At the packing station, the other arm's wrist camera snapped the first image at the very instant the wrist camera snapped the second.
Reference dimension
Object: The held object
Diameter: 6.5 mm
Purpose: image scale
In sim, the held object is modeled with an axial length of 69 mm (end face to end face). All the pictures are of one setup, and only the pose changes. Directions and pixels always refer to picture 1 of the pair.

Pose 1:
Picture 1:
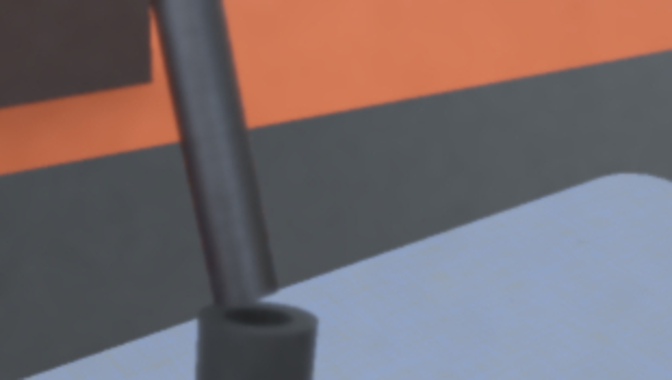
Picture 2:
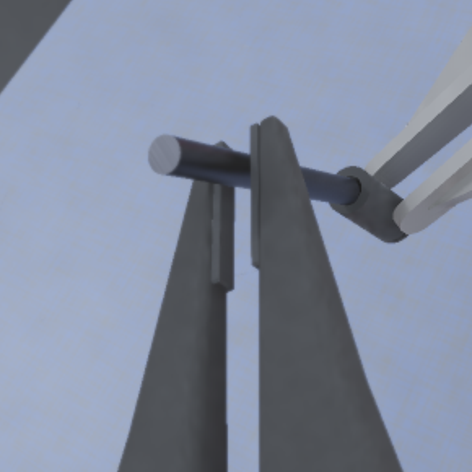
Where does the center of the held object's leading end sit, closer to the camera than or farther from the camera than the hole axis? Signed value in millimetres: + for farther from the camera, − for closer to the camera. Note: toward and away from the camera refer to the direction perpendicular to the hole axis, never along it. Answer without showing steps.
0
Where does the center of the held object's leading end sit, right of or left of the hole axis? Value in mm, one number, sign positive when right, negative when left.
-1
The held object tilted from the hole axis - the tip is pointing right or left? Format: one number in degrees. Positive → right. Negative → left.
+15

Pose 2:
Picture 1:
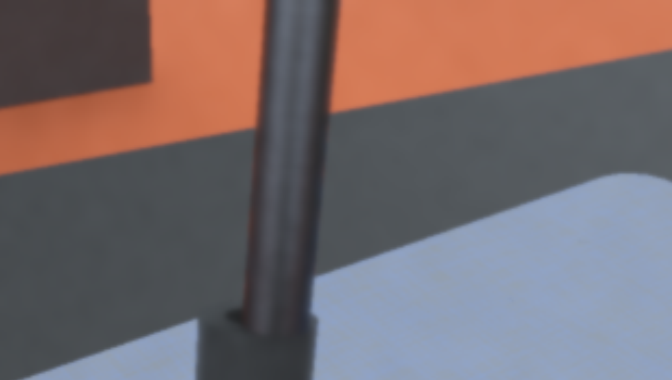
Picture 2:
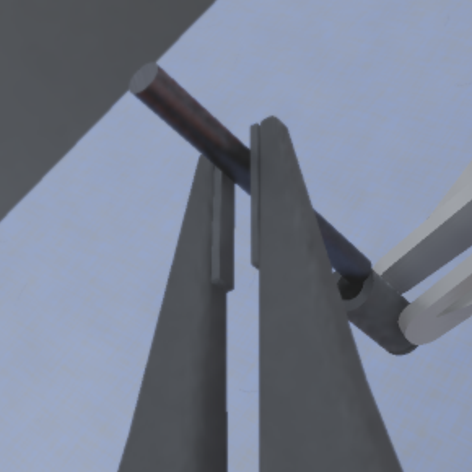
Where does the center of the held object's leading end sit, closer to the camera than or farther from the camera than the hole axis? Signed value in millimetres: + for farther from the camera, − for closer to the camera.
-3
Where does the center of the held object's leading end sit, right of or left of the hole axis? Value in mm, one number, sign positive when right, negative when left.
+2
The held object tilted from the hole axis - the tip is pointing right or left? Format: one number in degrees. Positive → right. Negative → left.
0

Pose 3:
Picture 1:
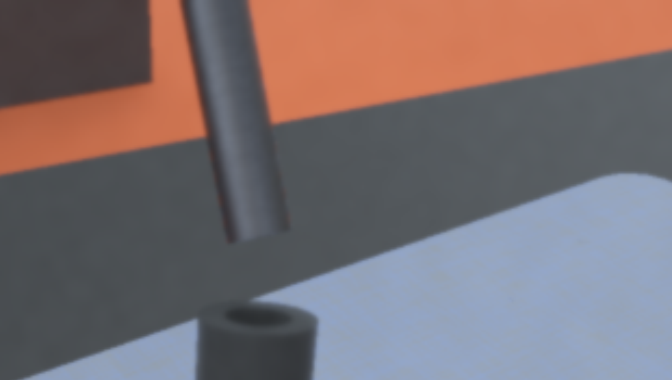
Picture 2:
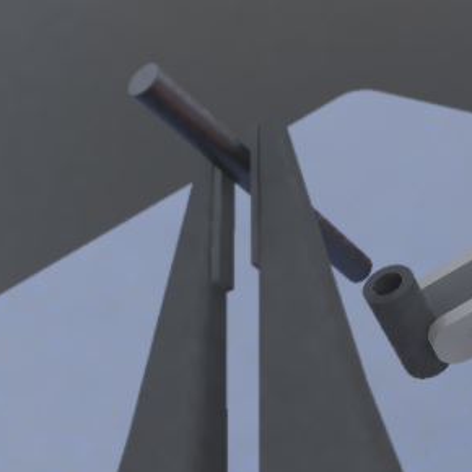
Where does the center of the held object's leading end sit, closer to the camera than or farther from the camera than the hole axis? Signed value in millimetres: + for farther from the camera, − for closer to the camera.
+4
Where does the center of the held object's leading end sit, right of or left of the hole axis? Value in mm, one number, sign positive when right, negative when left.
0
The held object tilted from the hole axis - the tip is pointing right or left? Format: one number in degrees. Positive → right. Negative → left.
+15

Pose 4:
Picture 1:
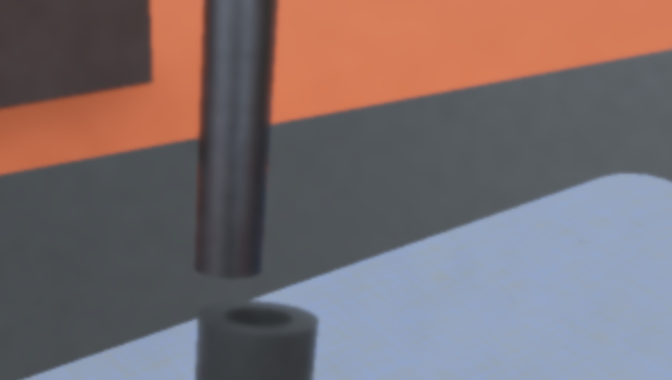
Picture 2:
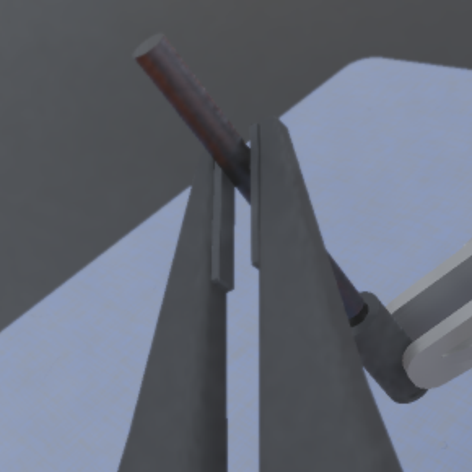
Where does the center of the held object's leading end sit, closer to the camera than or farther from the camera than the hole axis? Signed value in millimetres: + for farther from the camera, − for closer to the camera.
-1
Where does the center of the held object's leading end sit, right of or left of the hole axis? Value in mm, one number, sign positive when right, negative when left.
-3
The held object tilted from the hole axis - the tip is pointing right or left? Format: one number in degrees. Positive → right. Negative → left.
+1

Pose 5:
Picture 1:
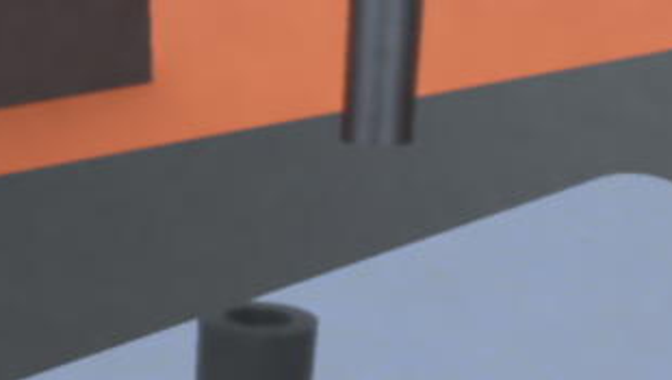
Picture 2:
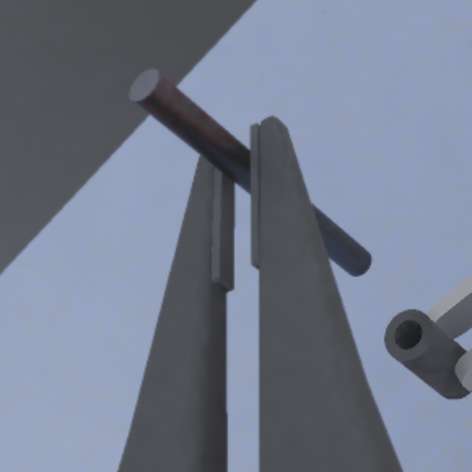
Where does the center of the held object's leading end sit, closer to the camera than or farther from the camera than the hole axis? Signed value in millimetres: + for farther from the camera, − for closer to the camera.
-2
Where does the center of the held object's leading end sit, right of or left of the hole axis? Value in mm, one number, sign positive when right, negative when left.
+9
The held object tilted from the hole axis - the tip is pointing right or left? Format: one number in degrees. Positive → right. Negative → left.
+2

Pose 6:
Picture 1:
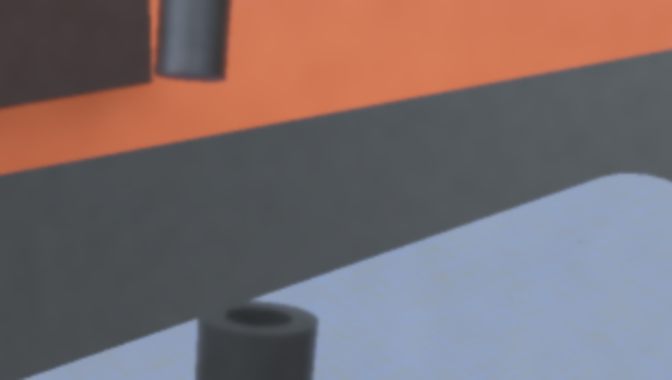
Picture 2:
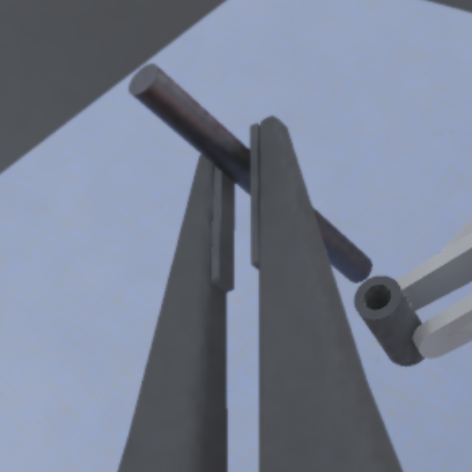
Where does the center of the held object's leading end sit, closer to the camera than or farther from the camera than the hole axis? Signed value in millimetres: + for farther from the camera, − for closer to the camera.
0
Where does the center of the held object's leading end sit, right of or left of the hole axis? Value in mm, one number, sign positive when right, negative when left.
-8
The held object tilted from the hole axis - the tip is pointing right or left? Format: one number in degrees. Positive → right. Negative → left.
-1
